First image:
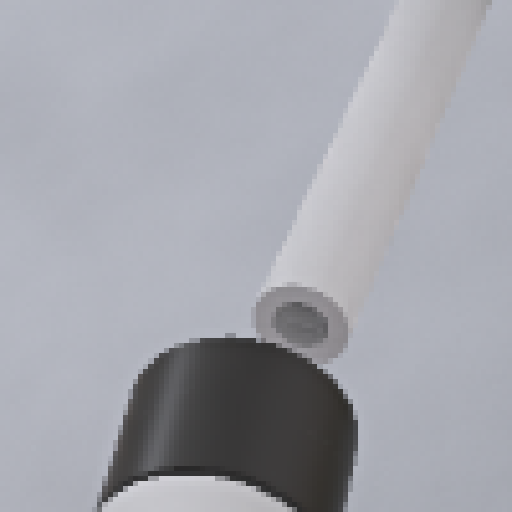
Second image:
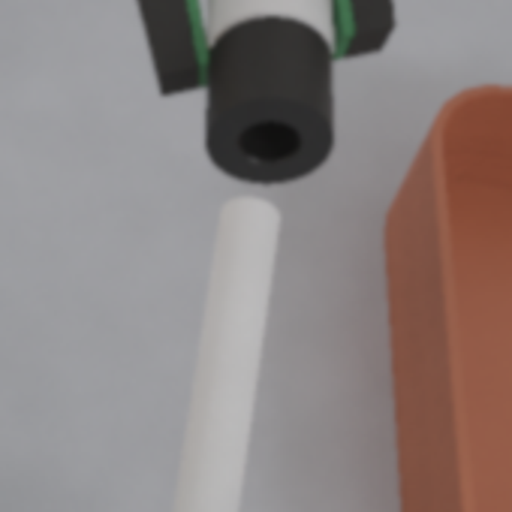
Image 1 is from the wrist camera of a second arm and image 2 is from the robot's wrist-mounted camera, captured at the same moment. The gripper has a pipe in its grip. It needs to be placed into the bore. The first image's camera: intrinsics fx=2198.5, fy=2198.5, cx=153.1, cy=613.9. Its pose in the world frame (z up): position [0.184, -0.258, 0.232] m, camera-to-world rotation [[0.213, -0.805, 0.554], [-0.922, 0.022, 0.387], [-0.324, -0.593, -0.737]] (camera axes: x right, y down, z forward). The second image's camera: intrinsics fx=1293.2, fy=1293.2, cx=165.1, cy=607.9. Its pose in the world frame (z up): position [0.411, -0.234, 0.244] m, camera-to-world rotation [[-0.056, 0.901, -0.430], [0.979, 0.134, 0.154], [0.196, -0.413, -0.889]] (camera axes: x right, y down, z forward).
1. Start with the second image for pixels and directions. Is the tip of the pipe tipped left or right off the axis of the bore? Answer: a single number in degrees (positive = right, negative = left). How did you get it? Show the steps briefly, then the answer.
Tip at [250, 215]
30 mm back along its center line: [218, 428]
If it were straight, that would be at [249, 427]
The difference has a component of 31.4 px left
At about 8.36 px/mm, that's 31.4 / 8.36 = 3.8 mm
Its back end leans asin(3.8 / 30) = 7° that way, so its tip points right
Final answer: 7
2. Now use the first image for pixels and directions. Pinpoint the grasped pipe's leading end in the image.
[301, 325]
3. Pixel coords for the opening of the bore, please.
[243, 425]
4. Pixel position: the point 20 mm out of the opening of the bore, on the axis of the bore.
[287, 249]
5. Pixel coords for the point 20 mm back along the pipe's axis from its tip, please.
[369, 171]
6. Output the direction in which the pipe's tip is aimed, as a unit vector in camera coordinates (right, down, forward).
[-0.32, 0.70, -0.63]
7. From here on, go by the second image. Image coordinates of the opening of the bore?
[269, 143]
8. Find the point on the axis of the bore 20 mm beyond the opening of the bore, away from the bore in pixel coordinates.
[269, 275]
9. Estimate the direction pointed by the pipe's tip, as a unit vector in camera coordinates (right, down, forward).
[0.15, -0.94, 0.30]
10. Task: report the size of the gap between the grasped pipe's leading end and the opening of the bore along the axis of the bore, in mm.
11.2
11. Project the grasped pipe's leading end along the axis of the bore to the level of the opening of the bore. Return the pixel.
[250, 143]
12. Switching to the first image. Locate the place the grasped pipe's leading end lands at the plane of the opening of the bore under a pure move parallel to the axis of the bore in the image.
[277, 427]
